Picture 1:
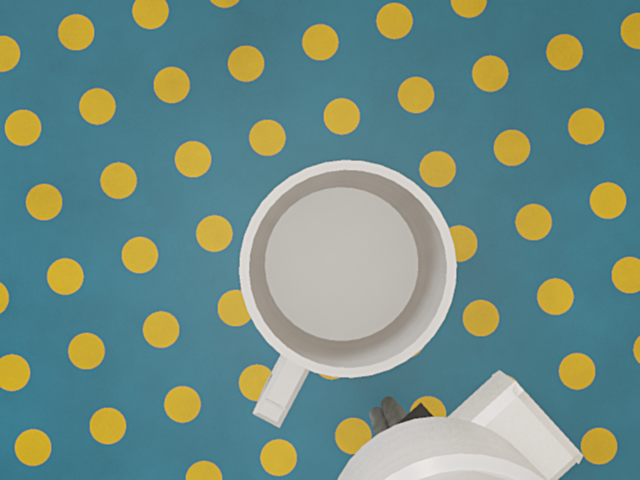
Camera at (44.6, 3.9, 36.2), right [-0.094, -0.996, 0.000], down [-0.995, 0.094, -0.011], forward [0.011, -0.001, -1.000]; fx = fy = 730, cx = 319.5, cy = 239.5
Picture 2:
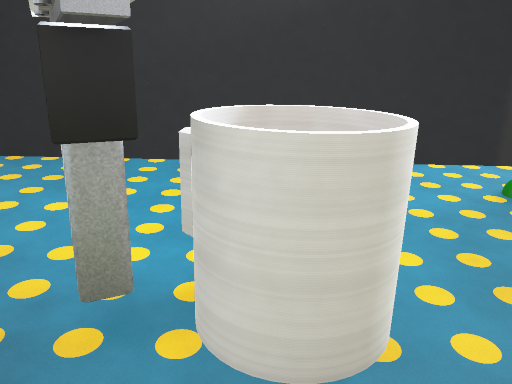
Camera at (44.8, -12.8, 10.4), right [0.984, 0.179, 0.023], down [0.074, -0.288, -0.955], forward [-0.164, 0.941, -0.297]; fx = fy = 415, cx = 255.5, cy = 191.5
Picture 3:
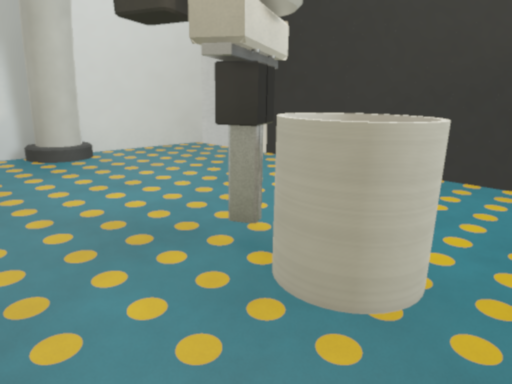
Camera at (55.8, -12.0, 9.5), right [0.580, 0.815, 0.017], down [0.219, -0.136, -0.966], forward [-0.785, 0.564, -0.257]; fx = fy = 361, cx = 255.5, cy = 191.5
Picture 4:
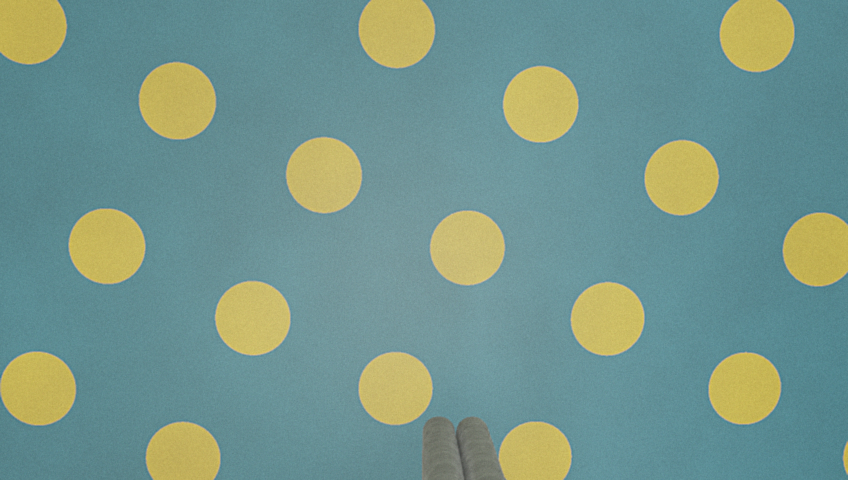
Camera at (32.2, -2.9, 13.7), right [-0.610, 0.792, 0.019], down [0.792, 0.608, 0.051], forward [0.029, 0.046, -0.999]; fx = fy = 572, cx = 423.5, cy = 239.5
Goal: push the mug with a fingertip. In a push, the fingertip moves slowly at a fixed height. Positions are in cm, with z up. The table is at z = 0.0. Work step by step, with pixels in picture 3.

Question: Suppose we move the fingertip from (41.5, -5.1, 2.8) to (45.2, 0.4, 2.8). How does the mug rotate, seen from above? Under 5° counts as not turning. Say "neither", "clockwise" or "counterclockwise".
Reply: Center of mass: (347, 207)
Path: (196, 244) to (338, 244)
Looking along the push, its line passes 3.2 cm right of the center of mass.
Pushing on the right turns it counterclockwise.
Answer: counterclockwise
